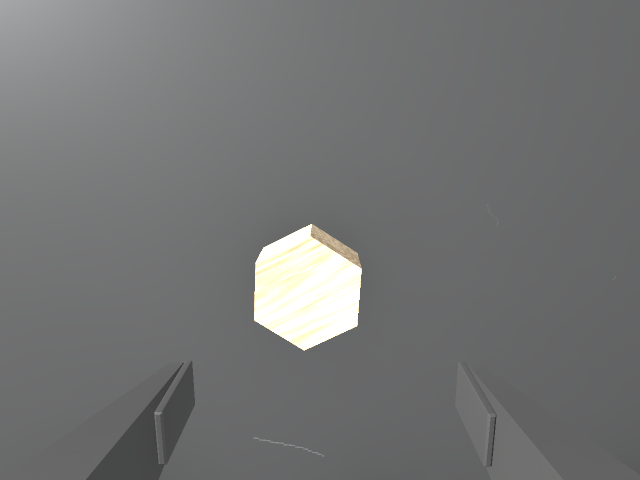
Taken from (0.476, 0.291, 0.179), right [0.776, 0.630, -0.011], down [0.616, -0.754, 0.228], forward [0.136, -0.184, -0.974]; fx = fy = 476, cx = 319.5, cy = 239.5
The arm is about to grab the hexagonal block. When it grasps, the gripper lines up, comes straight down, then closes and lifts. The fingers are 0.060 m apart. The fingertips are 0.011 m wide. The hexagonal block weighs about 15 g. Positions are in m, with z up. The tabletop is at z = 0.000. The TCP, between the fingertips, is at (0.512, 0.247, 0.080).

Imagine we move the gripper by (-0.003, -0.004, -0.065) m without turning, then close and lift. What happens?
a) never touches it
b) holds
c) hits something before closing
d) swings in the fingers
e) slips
b

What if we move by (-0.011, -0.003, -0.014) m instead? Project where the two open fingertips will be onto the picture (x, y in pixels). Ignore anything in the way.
(166, 339) and (402, 340)

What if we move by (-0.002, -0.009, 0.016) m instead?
(138, 446) and (438, 448)
